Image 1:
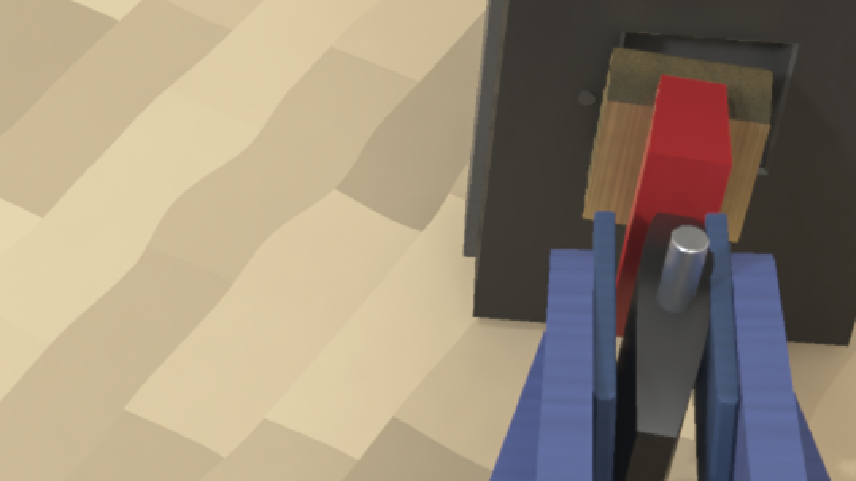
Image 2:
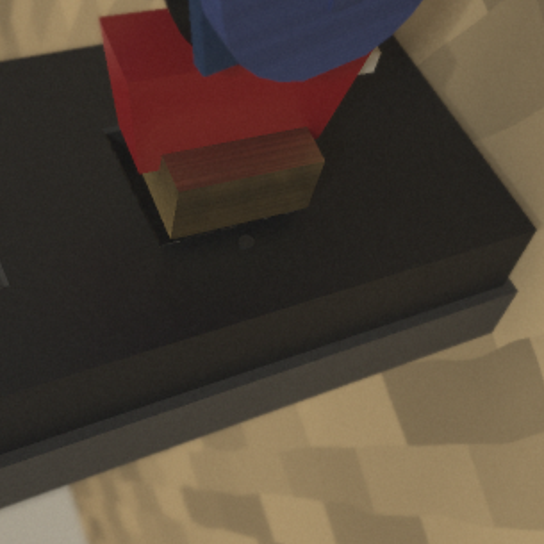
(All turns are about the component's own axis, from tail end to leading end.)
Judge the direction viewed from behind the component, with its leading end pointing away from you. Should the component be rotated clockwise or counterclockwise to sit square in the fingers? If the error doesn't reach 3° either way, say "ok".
Counterclockwise
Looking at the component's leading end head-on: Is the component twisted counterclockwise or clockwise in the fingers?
Counterclockwise
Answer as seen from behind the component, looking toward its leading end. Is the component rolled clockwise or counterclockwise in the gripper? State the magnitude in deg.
7° clockwise
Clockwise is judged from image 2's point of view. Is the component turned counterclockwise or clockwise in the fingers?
Clockwise
